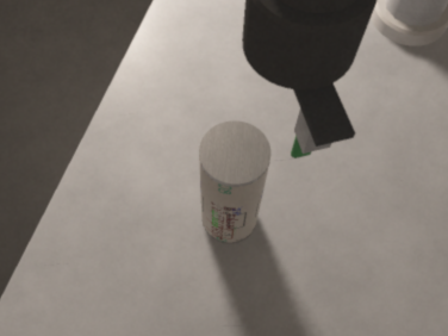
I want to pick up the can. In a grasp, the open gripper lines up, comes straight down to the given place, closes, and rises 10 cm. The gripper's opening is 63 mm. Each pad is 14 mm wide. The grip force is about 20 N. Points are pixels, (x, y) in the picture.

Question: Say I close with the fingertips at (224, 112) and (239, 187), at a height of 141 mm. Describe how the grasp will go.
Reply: The fingers miss it, and close on air.
